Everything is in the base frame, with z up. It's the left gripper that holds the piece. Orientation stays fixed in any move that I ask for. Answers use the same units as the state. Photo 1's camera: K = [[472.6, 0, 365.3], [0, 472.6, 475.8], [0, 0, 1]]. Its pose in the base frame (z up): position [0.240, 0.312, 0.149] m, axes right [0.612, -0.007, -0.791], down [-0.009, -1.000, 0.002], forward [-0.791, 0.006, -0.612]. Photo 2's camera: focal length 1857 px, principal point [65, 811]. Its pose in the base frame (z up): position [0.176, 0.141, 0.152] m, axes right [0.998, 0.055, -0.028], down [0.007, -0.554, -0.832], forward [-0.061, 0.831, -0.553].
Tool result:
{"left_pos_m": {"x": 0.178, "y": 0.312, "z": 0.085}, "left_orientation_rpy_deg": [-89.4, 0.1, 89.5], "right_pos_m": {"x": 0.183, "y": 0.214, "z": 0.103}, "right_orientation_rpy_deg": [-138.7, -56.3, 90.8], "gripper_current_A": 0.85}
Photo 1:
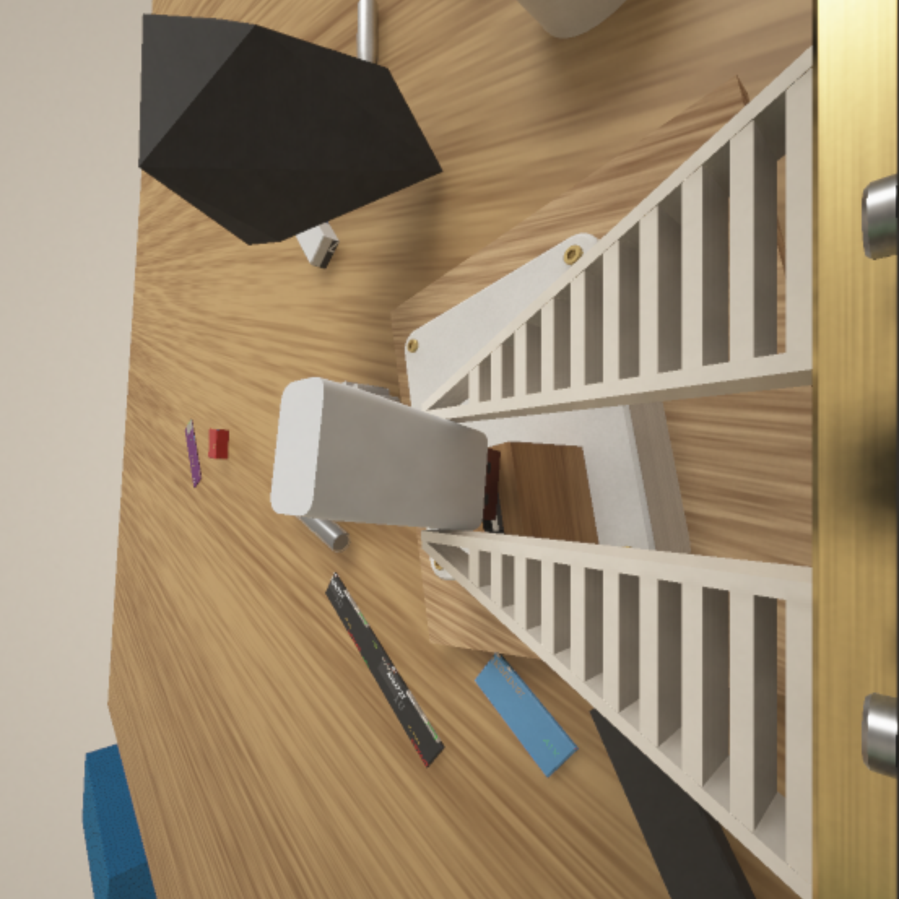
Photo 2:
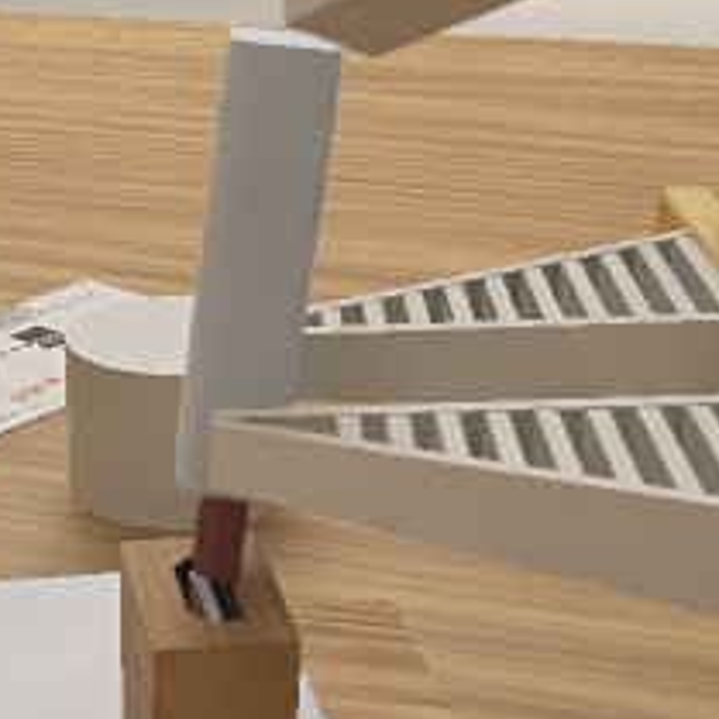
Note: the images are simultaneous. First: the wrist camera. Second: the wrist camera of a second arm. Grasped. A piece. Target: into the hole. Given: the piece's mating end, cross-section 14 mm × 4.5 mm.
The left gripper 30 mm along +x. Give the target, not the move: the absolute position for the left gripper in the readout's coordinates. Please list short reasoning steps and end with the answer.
Now at {"x": 0.178, "y": 0.312, "z": 0.085}
Move by {"x": 0.030, "y": 0.000, "z": 0.000}
x: 0.178 + 0.030 = 0.208
y: 0.312 + 0.000 = 0.312
z: 0.085 + 0.000 = 0.085
Answer: {"x": 0.208, "y": 0.312, "z": 0.085}
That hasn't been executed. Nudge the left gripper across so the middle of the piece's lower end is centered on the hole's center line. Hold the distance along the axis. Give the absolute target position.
{"x": 0.177, "y": 0.308, "z": 0.085}
